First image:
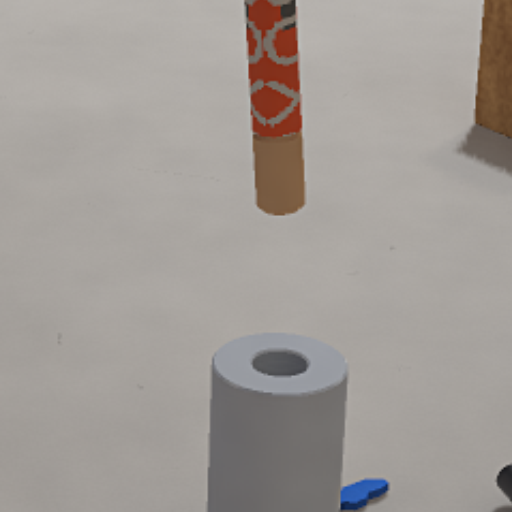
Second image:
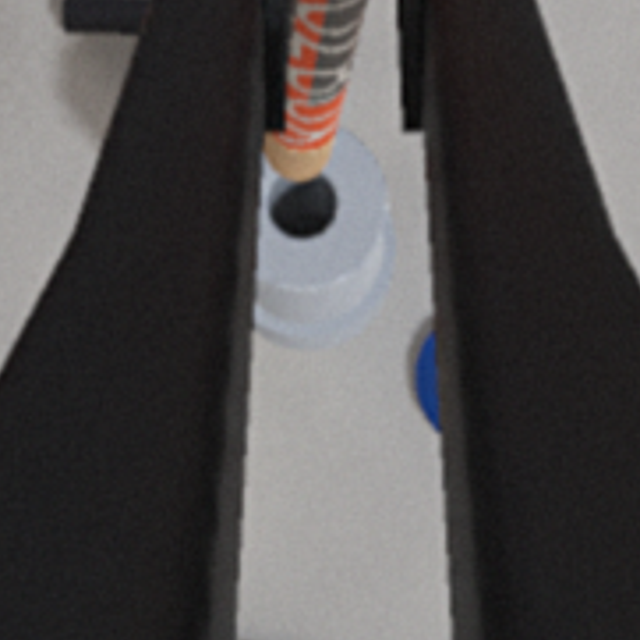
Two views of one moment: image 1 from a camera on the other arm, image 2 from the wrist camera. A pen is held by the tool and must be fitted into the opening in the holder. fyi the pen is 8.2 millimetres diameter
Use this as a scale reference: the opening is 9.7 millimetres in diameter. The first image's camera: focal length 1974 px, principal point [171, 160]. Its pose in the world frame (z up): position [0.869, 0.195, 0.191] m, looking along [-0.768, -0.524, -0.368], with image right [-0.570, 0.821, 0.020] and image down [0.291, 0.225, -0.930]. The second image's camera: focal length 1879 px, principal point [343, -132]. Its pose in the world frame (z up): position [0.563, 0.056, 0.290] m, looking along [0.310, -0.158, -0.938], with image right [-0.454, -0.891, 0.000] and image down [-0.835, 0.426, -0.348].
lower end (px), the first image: [281, 208]
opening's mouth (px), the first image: [279, 362]
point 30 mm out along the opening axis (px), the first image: [287, 202]
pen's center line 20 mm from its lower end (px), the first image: [275, 94]
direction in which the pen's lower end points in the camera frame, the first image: [0.07, 0.94, 0.33]
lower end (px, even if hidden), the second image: [297, 149]
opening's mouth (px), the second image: [302, 202]
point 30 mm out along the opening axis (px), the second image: [297, 157]
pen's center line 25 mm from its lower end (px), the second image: [308, 88]
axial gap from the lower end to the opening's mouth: 29.1 mm
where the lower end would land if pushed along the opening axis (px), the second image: [302, 194]
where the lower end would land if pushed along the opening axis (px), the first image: [274, 363]

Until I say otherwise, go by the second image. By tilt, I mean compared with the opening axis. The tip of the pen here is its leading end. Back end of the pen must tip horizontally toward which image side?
Left

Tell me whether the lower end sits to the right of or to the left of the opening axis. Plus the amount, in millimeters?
0.0 mm

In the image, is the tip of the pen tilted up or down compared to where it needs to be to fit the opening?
down

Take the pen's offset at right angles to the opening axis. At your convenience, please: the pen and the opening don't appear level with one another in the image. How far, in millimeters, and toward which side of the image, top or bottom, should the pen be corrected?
Toward the bottom, 1.1 mm

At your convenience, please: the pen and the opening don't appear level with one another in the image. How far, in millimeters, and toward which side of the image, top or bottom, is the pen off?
Toward the top, 1.1 mm

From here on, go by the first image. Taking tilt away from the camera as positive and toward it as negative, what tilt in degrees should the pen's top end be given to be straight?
-2°

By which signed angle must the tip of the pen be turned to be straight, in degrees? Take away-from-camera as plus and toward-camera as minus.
+2°
